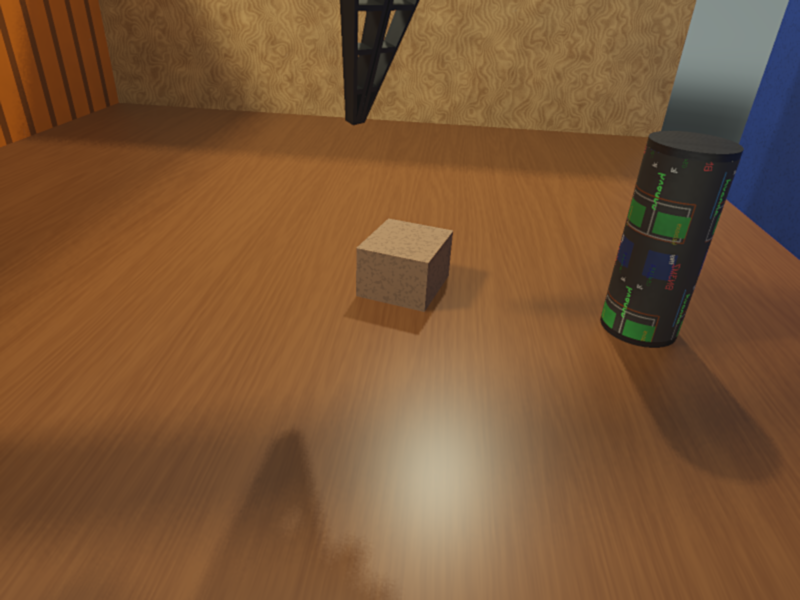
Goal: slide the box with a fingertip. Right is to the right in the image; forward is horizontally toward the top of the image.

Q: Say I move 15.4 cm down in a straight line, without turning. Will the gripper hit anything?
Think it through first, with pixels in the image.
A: Path of the gripper's tip: (355, 121) to (354, 337)
Height above the table: 13.8 cm to -1.6 cm
After 13.7 cm, a finger hits the table at (357, 321).
Answer: Yes
